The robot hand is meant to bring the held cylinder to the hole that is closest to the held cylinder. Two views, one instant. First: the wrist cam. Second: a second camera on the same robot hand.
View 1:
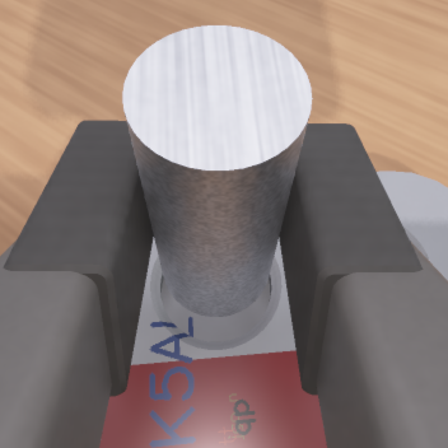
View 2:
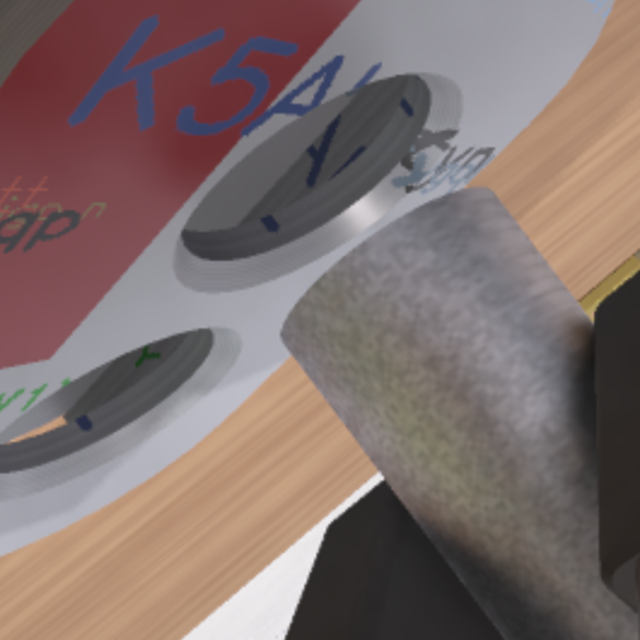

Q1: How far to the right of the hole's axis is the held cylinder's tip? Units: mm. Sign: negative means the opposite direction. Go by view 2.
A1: 0
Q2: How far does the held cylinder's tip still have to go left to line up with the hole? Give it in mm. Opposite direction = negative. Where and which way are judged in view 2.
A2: 0
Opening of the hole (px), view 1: (216, 280)
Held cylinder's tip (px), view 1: (216, 262)
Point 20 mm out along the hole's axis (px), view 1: (216, 229)
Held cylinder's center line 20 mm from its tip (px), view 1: (217, 202)
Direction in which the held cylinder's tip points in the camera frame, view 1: [-0.04, 0.57, 0.82]
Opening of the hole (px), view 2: (327, 190)
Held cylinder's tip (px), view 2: (392, 270)
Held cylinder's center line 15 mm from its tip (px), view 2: (528, 450)
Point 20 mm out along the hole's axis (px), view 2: (509, 432)
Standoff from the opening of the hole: 7 mm
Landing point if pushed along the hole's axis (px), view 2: (332, 190)
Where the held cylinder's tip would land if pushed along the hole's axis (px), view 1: (216, 277)
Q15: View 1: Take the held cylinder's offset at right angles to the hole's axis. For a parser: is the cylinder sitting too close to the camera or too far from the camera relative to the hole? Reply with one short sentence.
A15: It is too far from the camera.
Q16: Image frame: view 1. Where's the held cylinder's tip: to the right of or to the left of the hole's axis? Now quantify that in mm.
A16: 0 mm
